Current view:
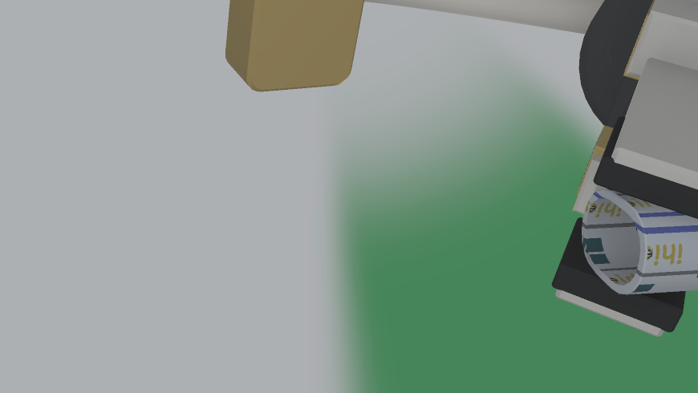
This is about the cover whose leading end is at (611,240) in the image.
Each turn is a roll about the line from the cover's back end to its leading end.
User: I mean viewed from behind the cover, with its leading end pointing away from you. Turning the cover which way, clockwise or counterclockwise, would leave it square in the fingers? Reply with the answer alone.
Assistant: counterclockwise
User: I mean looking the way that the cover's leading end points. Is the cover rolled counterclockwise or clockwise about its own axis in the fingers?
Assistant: clockwise
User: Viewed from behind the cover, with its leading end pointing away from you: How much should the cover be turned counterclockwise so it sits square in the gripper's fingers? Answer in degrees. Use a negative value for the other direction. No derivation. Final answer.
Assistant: 10
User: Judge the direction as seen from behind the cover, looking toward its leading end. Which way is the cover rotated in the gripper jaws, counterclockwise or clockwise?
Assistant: clockwise
